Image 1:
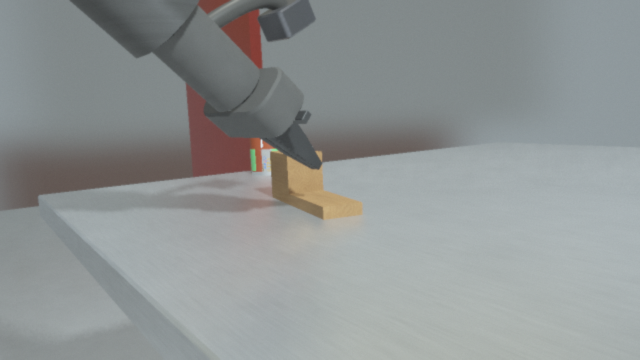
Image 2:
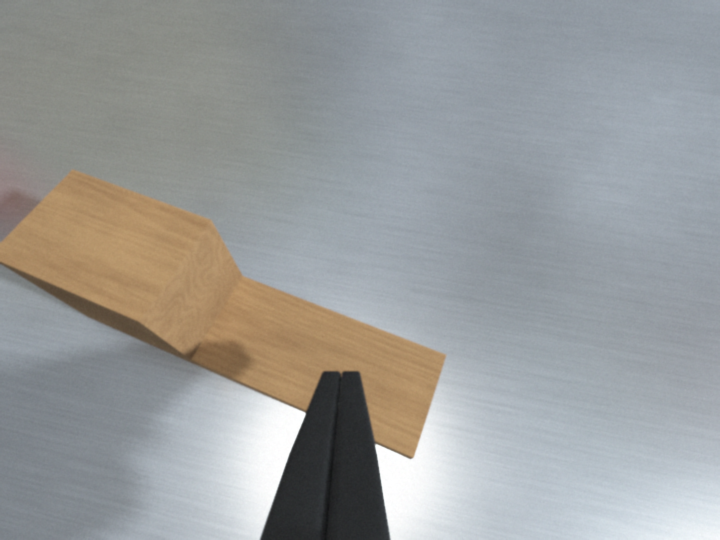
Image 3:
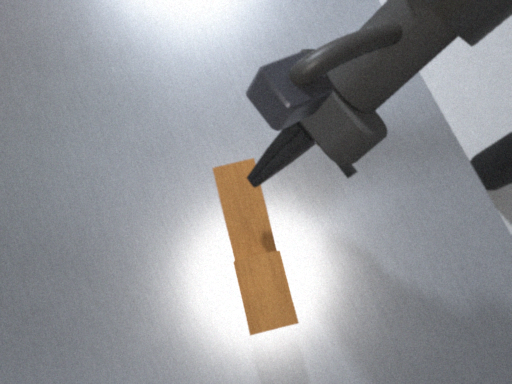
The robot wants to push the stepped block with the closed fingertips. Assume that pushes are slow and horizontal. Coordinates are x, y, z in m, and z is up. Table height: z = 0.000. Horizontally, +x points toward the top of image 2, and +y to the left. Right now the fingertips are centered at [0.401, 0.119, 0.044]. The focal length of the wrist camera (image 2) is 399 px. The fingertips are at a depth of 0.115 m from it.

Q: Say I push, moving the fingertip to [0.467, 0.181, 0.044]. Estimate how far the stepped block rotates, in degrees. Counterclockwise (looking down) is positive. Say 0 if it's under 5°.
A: 18

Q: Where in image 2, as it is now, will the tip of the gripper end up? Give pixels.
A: [175, 197]
